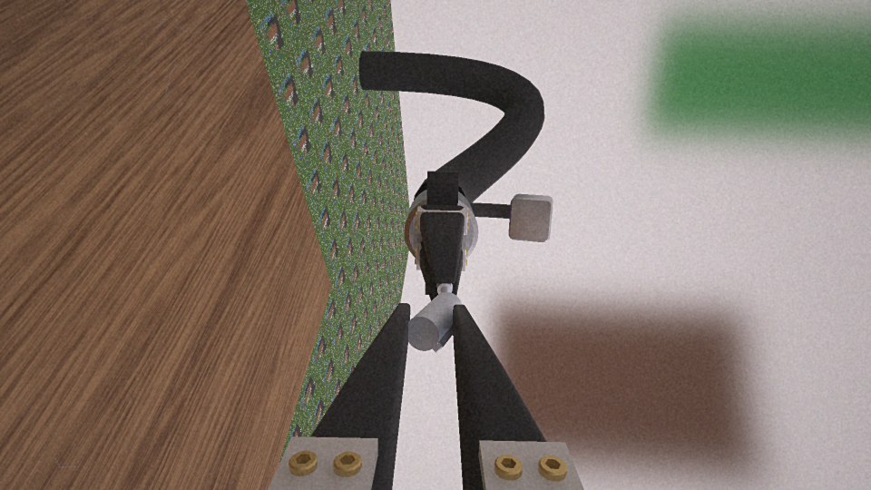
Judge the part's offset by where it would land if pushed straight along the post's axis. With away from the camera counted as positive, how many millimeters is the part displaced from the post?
-4.9 mm
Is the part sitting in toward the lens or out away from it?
in
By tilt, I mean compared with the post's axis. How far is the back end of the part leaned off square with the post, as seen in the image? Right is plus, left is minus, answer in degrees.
-18°
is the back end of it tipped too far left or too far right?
left
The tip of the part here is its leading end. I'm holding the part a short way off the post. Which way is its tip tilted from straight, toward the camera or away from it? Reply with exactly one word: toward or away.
away
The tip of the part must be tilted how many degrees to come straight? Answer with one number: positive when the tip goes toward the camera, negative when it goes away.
+5°
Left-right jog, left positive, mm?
1.1 mm
